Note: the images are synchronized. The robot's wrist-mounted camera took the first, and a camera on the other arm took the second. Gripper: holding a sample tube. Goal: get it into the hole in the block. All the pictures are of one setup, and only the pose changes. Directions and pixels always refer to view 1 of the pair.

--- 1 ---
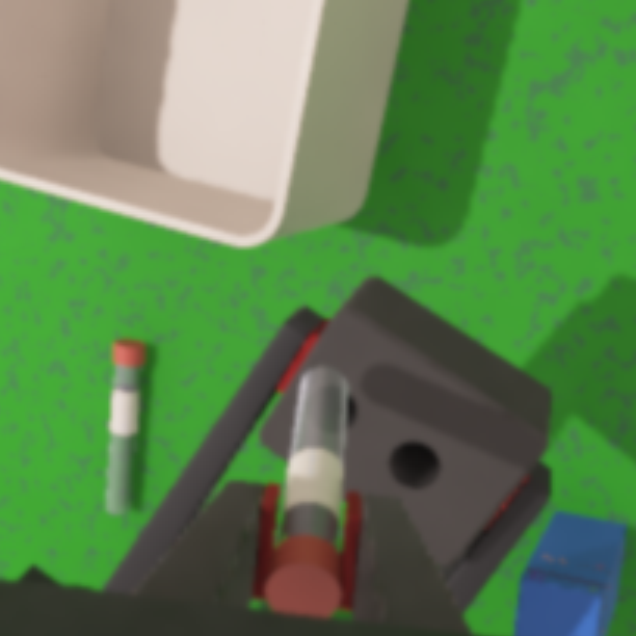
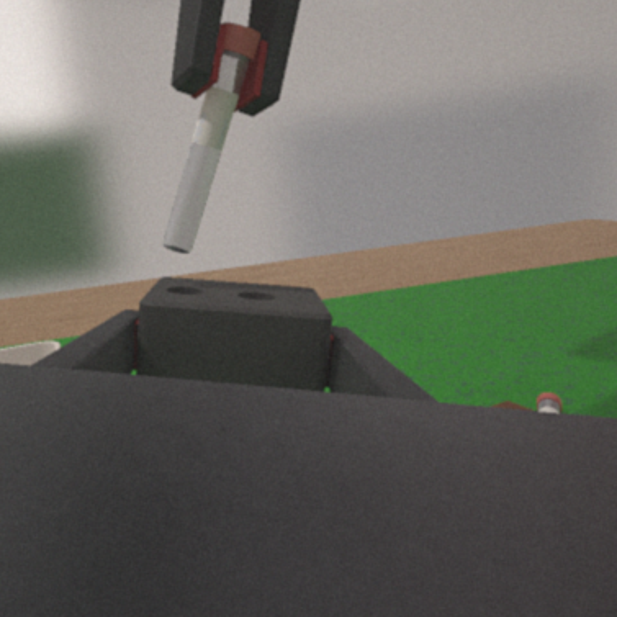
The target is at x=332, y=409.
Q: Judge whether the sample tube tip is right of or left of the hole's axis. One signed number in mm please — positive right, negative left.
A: 0.7
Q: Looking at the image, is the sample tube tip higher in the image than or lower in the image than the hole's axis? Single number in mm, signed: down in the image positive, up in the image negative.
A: -9.6
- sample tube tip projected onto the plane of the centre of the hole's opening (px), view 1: x=336, y=368

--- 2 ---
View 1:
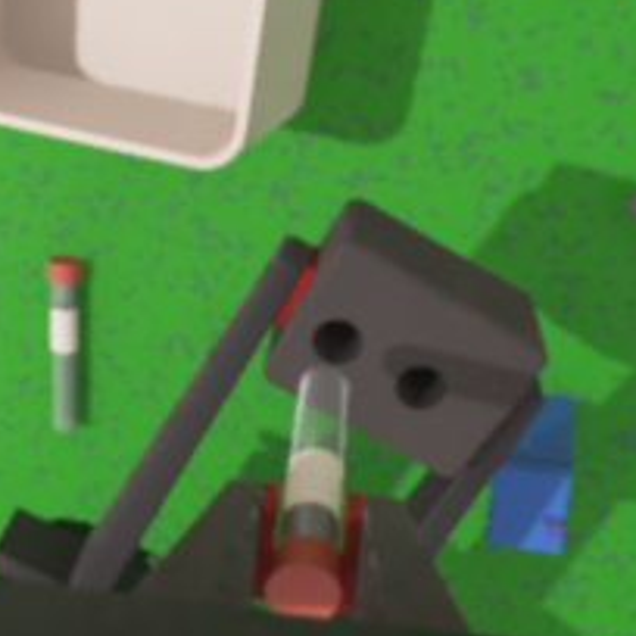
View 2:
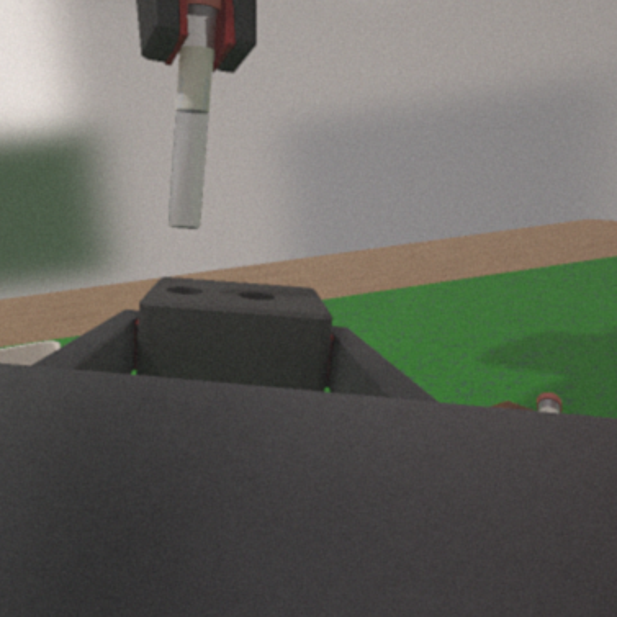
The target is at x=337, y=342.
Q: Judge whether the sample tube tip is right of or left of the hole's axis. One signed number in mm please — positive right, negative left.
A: -1.5
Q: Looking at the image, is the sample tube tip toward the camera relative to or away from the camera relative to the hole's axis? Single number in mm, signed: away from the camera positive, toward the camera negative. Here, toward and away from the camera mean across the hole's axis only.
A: 0.7
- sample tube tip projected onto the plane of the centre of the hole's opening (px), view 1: x=330, y=344

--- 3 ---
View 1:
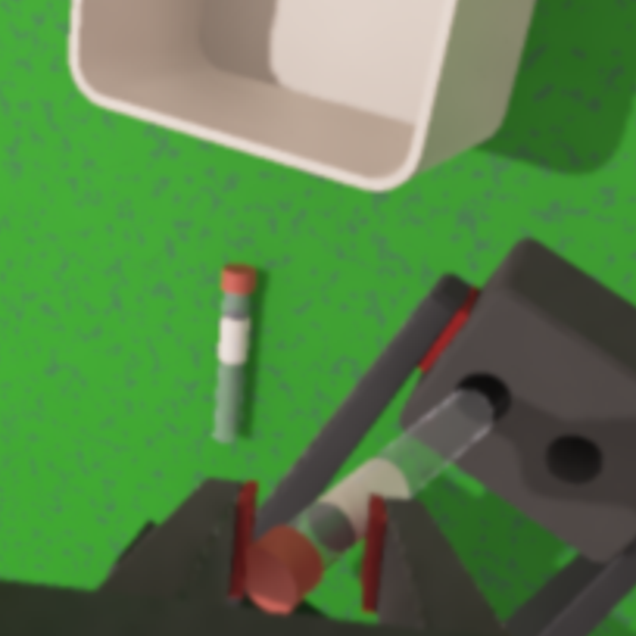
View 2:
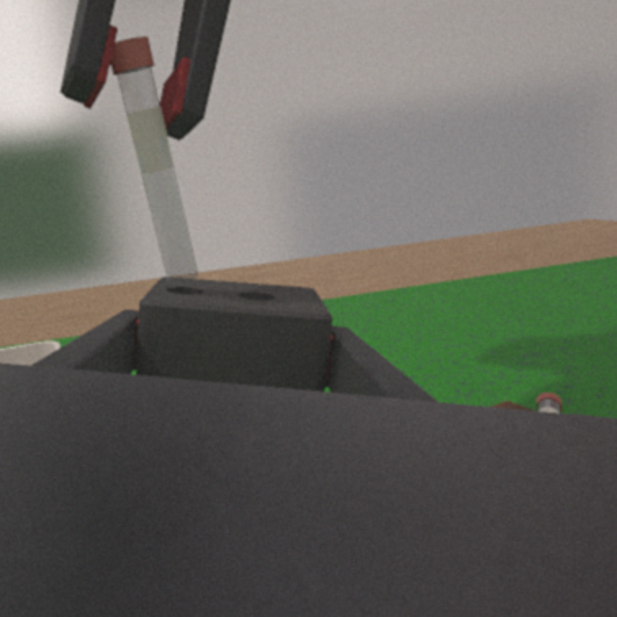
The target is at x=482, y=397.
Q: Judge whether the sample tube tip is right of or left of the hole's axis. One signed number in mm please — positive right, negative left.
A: -0.9
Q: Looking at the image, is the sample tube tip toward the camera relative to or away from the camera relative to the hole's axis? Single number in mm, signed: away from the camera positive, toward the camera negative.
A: 1.5
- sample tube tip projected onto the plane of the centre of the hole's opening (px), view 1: x=476, y=402

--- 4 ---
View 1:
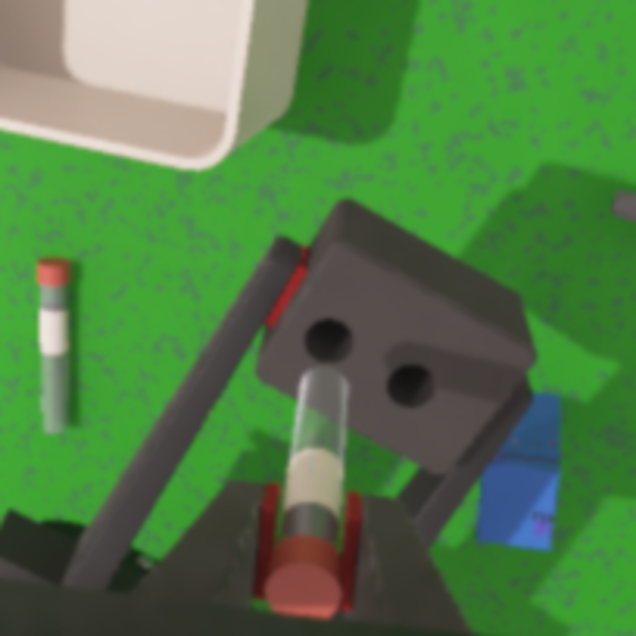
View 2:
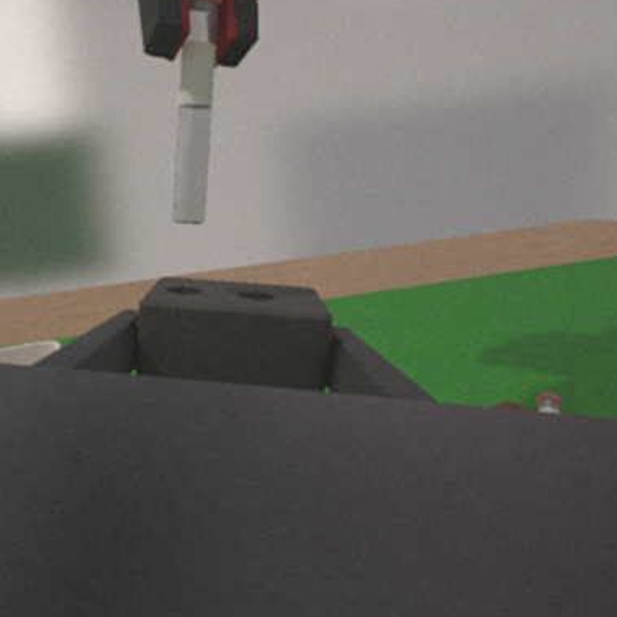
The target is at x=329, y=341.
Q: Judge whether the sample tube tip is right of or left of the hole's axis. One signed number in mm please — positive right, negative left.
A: 0.0
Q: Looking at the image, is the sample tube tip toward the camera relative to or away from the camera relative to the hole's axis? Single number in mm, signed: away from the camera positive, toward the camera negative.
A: 0.0
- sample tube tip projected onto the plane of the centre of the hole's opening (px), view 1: x=329, y=341
